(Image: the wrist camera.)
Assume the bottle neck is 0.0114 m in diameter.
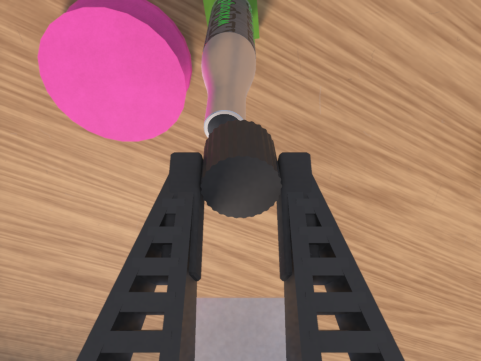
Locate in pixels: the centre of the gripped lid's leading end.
[239, 150]

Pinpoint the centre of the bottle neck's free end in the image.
[224, 129]

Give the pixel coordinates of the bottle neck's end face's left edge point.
[203, 128]

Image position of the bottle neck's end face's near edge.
[225, 110]

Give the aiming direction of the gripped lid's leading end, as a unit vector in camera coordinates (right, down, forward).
[-0.03, -0.62, 0.78]

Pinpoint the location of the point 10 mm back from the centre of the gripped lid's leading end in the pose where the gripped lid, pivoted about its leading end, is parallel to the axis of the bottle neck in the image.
[239, 178]

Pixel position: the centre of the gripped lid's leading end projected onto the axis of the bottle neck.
[223, 154]

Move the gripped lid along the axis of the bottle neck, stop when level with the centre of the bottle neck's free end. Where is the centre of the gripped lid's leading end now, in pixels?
[239, 125]

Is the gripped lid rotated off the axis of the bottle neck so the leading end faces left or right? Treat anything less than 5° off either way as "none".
none

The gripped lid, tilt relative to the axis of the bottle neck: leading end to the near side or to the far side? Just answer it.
far side

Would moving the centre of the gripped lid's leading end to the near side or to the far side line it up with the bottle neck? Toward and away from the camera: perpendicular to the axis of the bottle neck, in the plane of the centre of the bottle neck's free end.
far side

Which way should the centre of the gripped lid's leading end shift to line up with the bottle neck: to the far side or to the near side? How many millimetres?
far side, 1.3 mm

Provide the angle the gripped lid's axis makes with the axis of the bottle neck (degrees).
5°
